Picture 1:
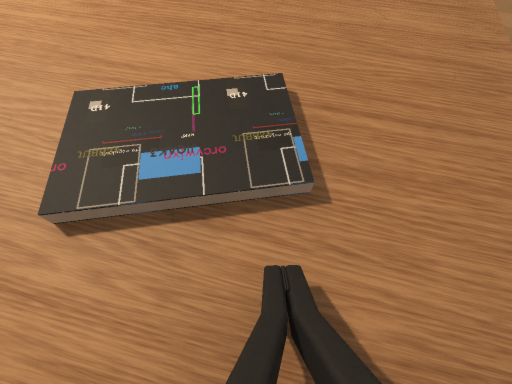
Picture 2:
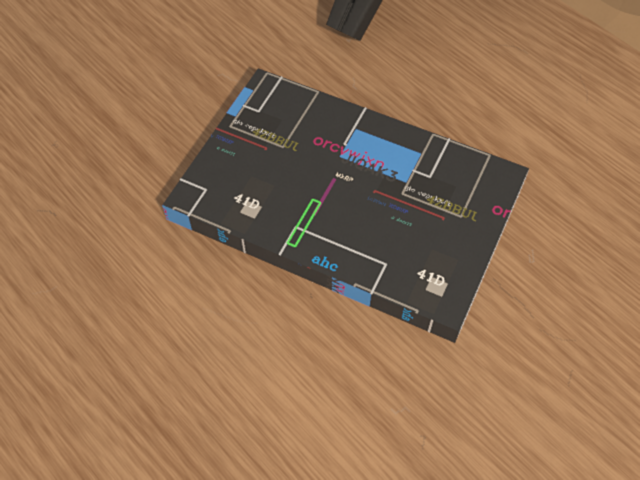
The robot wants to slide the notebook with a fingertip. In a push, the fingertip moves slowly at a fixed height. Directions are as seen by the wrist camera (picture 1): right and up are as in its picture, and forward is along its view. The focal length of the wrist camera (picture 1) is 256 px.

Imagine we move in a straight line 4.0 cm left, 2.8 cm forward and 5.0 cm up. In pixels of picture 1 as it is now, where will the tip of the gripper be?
[201, 166]

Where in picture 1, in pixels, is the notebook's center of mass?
[183, 138]

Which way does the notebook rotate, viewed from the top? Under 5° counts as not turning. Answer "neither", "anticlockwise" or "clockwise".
neither

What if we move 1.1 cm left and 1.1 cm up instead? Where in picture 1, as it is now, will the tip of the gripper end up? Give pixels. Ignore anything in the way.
[256, 253]

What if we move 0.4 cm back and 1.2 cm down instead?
[283, 311]
